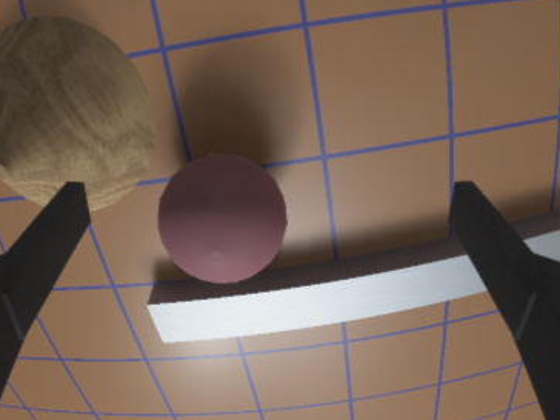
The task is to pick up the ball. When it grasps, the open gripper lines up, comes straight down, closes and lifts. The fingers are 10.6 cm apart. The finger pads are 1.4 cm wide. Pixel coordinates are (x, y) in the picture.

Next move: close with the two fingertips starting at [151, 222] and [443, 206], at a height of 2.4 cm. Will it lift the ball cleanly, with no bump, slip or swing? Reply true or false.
true
